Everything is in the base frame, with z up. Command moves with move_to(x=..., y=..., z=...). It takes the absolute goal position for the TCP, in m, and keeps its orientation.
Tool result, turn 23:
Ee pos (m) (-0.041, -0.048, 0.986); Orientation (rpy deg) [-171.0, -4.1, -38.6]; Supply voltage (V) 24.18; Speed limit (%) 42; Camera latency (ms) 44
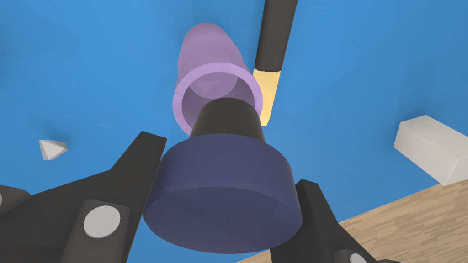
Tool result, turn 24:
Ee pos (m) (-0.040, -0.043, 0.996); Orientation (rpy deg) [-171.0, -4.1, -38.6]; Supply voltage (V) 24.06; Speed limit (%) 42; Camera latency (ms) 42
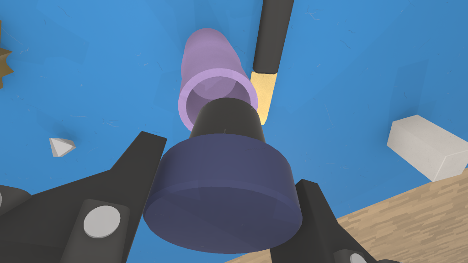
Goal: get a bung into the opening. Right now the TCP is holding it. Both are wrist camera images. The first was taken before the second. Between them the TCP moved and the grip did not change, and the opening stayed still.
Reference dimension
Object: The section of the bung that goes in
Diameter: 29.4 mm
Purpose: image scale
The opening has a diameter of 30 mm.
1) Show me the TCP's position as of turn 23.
(-0.041, -0.048, 0.986)
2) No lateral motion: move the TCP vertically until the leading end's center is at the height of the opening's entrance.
move_to(x=-0.040, y=-0.043, z=0.983)
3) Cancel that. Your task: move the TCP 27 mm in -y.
move_to(x=-0.040, y=-0.070, z=0.996)
